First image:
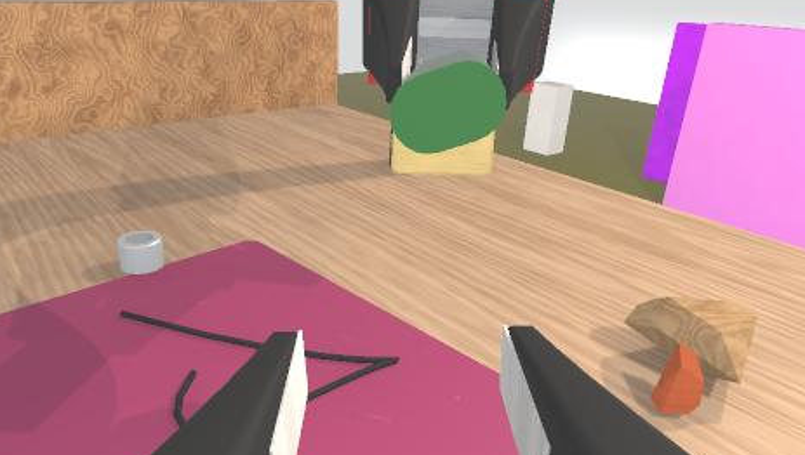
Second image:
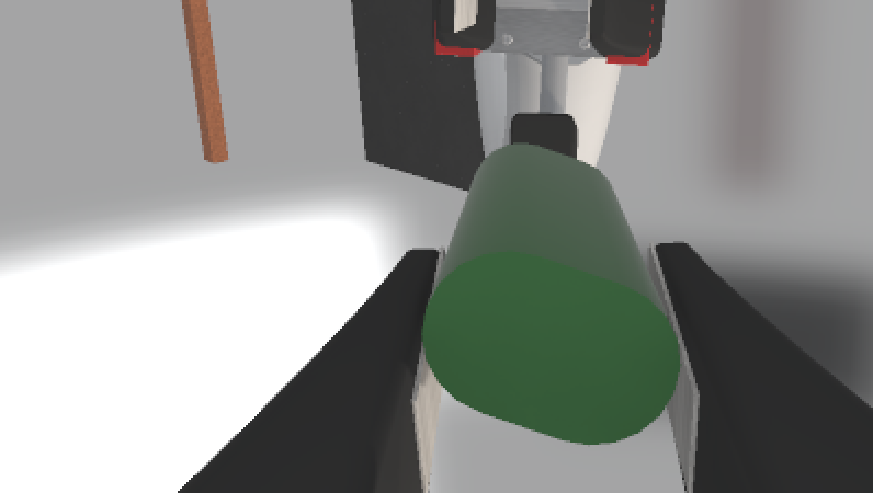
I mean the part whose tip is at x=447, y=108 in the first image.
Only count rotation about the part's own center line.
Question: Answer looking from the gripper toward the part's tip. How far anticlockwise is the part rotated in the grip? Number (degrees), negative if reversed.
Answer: -21
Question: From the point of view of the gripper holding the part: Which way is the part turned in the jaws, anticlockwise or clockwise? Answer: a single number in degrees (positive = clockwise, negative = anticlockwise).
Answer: 21
